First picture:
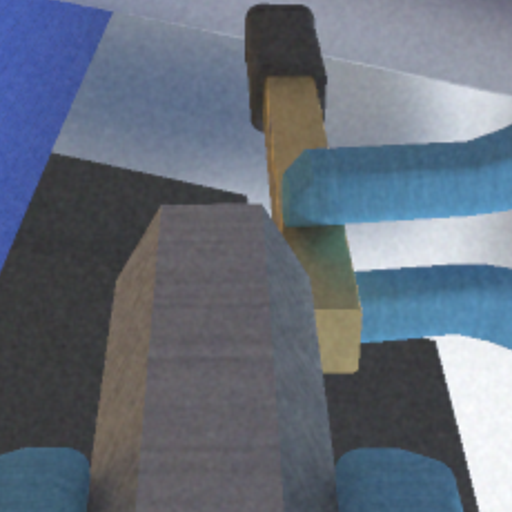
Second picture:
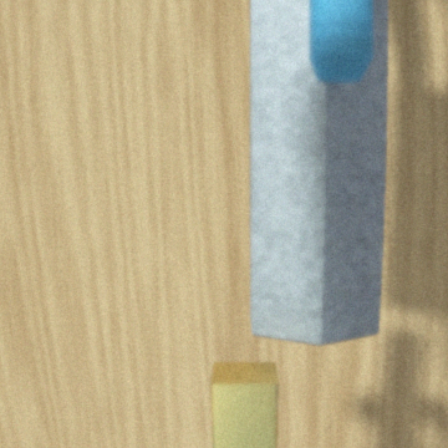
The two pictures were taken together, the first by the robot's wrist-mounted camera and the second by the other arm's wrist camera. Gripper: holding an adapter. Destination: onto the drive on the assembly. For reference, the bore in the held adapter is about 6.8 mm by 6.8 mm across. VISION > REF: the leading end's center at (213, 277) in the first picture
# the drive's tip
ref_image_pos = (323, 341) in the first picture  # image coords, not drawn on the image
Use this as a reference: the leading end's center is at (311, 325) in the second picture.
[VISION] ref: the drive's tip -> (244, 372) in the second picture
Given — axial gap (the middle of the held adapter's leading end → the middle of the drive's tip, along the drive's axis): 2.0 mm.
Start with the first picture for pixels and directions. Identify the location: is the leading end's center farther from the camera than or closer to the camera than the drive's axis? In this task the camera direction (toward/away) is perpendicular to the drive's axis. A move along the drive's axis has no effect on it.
closer

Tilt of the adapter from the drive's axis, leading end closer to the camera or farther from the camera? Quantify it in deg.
0.0°

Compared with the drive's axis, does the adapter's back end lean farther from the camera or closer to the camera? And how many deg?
0.0°

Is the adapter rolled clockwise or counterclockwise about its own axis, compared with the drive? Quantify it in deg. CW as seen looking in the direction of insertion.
counterclockwise, 1.1°

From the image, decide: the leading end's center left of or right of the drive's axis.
left

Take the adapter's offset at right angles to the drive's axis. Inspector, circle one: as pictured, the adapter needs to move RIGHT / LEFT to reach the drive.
Right

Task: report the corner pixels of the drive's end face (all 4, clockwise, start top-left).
(287, 309), (362, 309), (357, 372), (284, 372)

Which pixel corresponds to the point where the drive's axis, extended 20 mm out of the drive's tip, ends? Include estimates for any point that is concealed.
(343, 494)

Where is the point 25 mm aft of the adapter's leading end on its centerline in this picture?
(212, 477)

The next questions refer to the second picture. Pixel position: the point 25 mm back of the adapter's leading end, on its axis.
(315, 94)

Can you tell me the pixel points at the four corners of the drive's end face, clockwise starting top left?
(213, 362), (275, 361), (278, 384), (210, 384)

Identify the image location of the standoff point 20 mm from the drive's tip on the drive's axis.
(243, 164)

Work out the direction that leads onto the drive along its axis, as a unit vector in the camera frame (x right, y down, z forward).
[0.00, 0.93, 0.36]

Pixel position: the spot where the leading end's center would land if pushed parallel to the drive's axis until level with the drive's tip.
(311, 343)

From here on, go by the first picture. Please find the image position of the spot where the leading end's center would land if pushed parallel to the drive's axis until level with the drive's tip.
(213, 265)

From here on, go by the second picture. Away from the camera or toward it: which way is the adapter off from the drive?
away
